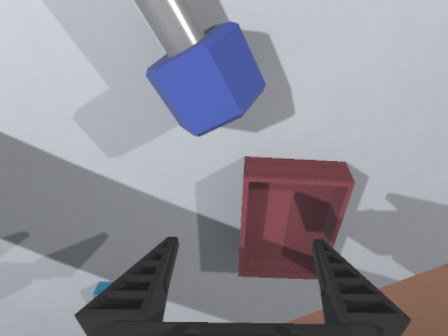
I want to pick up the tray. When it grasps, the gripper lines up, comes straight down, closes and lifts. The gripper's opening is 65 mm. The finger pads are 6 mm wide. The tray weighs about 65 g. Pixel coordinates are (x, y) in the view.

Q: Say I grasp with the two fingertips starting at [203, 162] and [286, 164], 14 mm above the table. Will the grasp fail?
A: Yes.
